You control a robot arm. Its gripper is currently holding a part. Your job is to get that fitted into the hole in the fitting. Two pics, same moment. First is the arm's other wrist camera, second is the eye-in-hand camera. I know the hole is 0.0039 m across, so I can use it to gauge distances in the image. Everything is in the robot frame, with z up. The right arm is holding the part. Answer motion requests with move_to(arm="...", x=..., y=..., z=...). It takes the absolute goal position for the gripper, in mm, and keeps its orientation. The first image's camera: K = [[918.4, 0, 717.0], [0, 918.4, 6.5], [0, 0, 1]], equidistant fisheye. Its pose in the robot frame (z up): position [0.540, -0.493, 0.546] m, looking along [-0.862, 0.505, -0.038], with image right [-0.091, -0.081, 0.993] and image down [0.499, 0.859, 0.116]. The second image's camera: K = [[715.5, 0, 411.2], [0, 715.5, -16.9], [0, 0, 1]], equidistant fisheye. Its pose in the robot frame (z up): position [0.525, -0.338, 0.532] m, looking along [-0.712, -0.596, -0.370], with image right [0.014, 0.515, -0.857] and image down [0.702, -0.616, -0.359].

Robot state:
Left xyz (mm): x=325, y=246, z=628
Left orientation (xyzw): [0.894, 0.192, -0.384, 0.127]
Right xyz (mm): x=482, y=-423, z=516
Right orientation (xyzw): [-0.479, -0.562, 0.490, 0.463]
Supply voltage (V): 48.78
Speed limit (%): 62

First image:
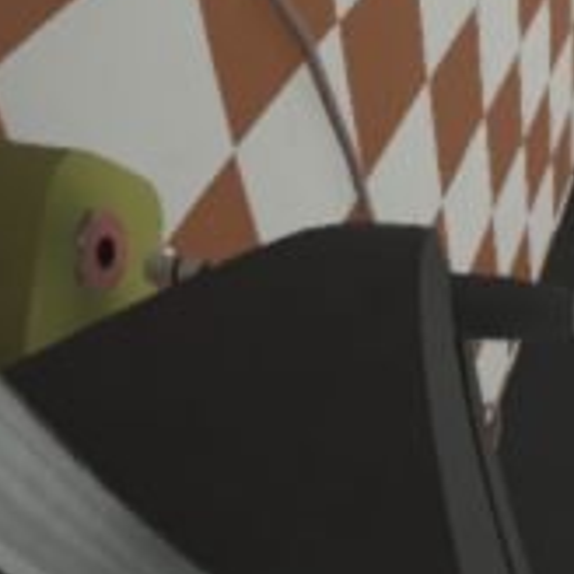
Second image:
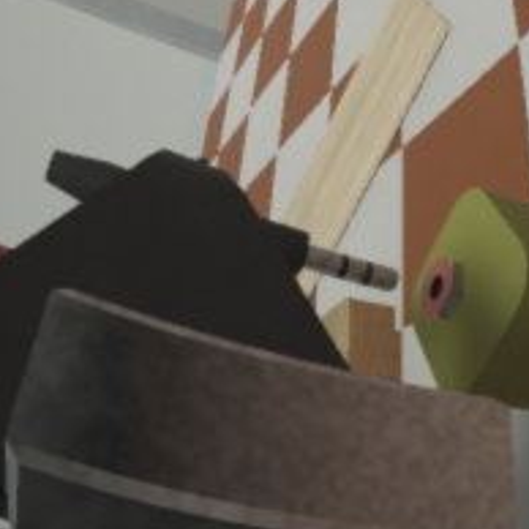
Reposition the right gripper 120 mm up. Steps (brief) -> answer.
Now at x=482, y=-423, z=516
Move by x=0, y=0, z=120
x: 482 + 0 = 482
y: -423 + 0 = -423
z: 516 + 120 = 636
Answer: move_to(arm="right", x=482, y=-423, z=636)
